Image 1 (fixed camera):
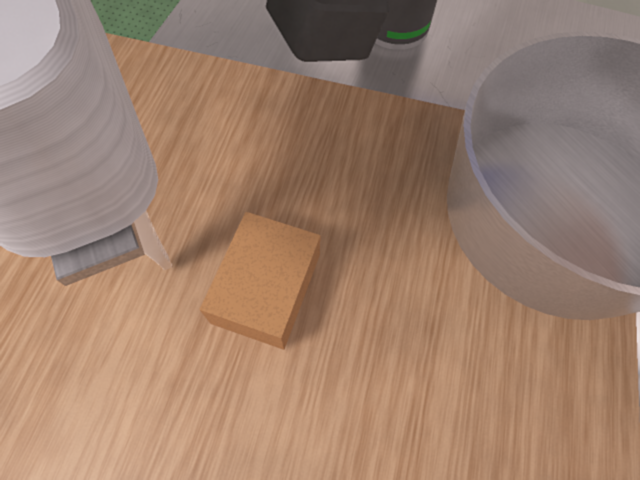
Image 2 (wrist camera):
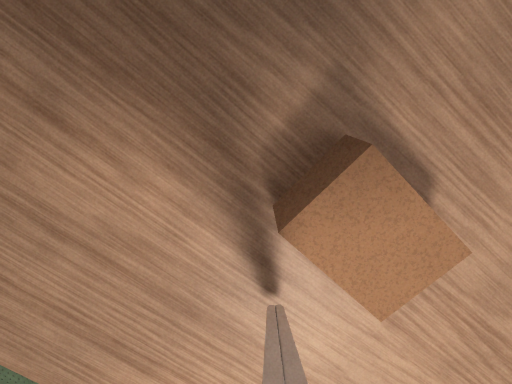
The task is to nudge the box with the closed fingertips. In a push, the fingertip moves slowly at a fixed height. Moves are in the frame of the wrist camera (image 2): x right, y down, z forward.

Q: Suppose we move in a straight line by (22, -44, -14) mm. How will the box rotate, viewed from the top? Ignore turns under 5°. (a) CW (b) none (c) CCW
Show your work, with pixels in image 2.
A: The push goes from (275, 307) to (325, 223).
In image 2, it goes mostly up.
The center of mass is at (362, 226). Projected to the push's height, it's at (356, 219).
The push's line passes left of the center of mass.
Pushing up, left of the center of mass, turns it clockwise.
Answer: a
